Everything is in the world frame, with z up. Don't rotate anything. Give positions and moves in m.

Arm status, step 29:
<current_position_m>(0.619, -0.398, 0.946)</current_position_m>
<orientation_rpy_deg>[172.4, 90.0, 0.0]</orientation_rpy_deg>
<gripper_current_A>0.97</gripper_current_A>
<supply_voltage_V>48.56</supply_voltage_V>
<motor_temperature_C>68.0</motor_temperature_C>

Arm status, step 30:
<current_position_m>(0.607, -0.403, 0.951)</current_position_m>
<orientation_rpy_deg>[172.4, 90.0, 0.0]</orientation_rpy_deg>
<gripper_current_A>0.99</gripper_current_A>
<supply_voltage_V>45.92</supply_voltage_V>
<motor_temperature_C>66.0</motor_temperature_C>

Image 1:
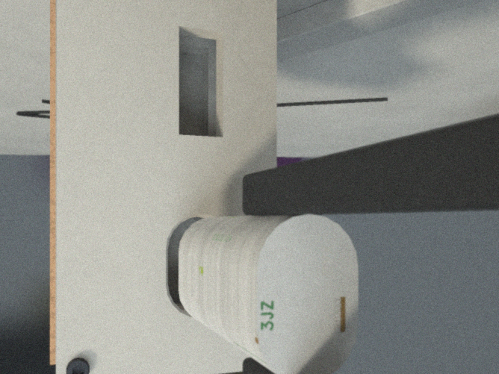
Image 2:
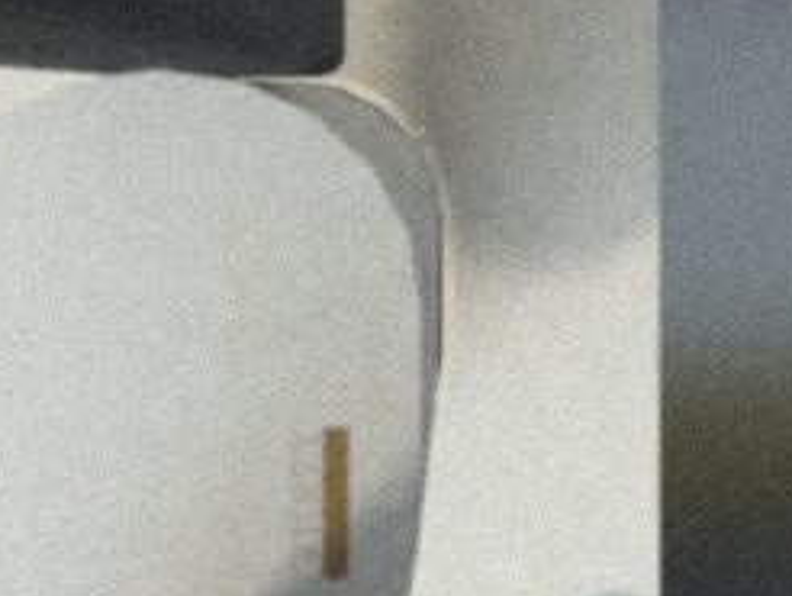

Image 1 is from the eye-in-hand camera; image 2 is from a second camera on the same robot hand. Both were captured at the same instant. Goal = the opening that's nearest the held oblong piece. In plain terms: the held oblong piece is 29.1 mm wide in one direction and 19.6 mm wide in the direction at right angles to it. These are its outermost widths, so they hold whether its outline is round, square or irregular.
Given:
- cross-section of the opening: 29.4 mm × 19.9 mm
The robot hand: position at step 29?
(0.619, -0.398, 0.946)
